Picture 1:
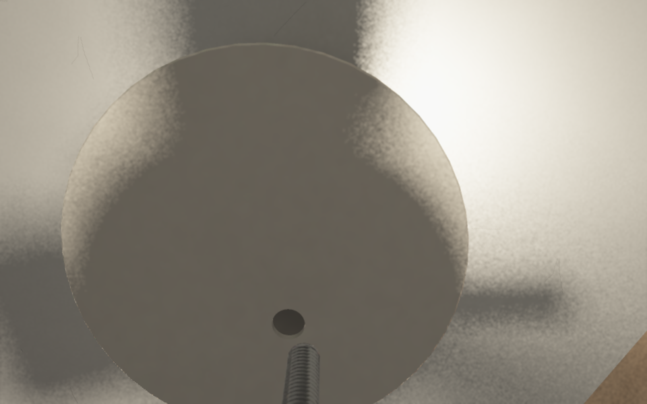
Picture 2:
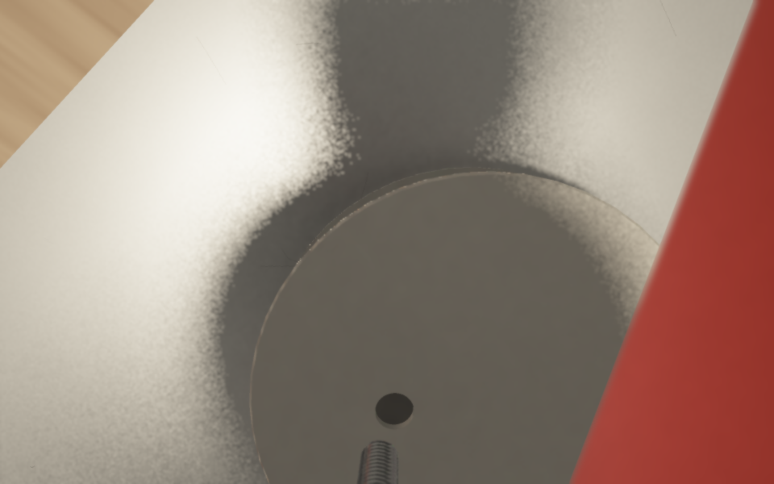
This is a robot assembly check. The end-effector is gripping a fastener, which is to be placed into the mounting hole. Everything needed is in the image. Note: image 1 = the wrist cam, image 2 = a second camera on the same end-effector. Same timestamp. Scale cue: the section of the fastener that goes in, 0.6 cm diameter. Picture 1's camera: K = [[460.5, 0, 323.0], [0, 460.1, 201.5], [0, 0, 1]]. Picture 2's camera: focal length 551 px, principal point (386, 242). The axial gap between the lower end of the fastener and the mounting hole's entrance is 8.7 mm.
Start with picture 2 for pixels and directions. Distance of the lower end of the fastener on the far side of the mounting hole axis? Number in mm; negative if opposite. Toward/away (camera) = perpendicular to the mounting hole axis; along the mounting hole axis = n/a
+2.9
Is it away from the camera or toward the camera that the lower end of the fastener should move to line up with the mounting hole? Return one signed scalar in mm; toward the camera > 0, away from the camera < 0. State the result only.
+2.9
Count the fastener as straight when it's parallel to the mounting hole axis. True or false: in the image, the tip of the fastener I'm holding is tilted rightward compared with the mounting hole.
True
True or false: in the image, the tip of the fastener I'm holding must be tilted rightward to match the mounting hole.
False
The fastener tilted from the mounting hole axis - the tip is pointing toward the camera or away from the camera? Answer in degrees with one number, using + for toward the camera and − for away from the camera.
0
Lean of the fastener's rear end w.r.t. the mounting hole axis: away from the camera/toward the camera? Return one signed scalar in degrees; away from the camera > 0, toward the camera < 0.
0
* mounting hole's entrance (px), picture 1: (288, 324)
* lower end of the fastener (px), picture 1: (304, 356)
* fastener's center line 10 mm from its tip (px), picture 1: (301, 393)
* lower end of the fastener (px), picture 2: (379, 456)
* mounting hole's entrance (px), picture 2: (394, 411)
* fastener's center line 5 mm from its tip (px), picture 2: (378, 475)
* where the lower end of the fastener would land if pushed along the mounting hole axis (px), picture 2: (379, 428)
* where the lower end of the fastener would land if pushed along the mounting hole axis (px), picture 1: (306, 332)
